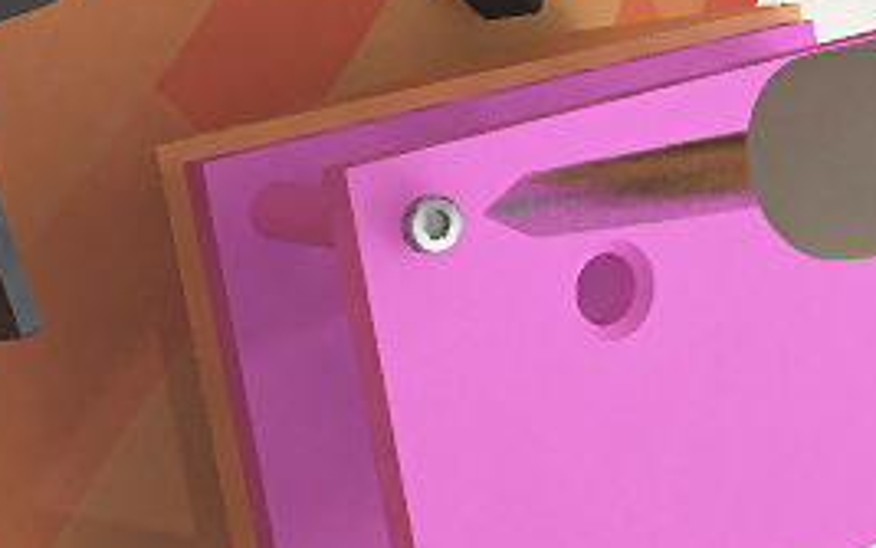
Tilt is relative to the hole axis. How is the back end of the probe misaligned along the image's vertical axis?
Tilted up

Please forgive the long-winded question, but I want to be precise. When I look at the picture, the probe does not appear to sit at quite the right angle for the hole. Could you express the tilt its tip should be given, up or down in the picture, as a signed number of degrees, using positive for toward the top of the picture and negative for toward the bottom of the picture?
+7°

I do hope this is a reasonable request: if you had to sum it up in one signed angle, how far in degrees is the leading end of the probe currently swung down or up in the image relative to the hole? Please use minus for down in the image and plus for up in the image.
-7°

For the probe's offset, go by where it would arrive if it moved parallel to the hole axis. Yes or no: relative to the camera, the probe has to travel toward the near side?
No

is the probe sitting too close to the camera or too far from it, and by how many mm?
too close to the camera, 13 mm

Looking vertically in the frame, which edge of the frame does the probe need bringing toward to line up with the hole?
The bottom edge

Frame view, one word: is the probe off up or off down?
up

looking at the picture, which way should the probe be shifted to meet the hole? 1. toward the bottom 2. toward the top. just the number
1

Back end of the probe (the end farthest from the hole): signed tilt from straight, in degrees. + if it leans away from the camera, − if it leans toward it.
-2°

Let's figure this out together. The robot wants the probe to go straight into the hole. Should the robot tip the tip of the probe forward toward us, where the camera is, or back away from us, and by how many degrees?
Forward toward us, 2 degrees.
